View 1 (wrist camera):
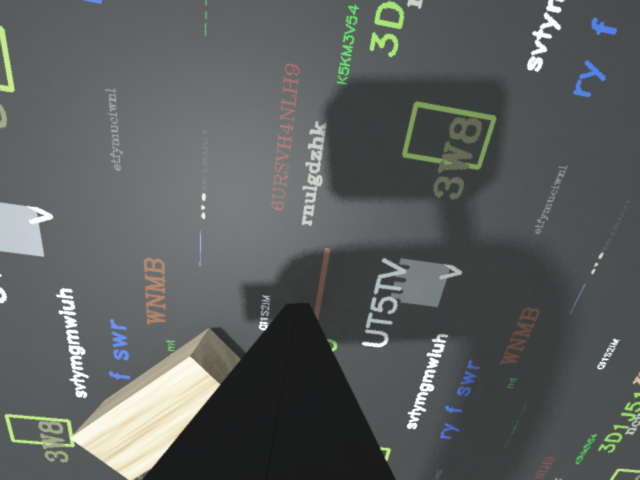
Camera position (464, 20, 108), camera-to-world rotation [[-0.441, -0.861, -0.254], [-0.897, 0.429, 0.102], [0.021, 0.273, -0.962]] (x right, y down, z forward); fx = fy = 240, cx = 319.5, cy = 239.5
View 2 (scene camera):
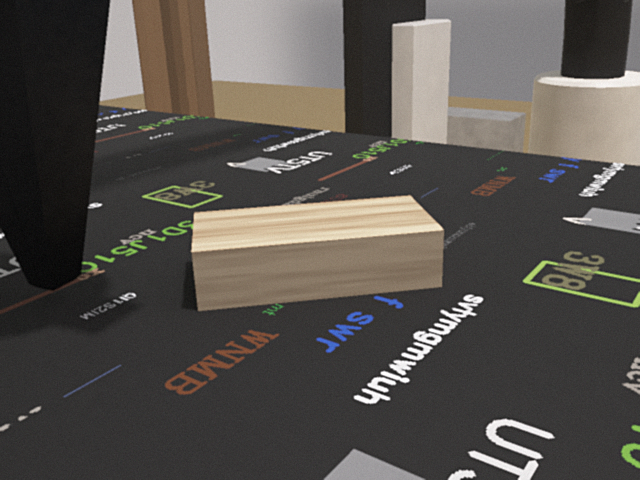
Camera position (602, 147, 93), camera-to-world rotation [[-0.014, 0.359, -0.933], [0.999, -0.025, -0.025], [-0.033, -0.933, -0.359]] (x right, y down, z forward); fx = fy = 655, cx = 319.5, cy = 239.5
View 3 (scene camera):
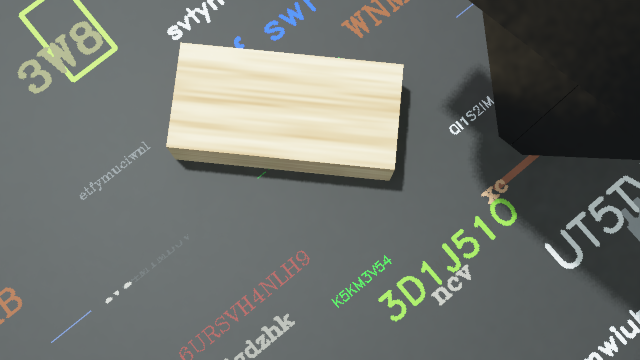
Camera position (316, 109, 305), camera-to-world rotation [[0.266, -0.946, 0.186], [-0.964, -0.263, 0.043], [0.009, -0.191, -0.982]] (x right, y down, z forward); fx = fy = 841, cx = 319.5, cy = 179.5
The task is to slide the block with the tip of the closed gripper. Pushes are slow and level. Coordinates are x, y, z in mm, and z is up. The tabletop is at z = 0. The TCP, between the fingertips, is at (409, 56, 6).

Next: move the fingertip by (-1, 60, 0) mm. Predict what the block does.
It slides, and turns counterclockwise by about 10° (seen from above).

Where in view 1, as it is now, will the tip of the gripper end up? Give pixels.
(194, 360)

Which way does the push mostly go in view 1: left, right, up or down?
left

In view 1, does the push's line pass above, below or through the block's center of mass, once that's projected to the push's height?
Above it
